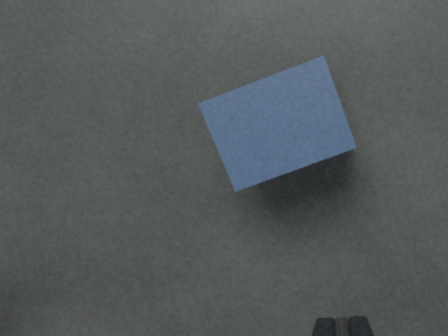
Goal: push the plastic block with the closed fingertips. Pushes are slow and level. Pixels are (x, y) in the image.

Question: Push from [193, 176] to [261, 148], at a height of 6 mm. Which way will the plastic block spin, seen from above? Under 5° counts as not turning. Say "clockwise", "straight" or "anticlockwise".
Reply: anticlockwise
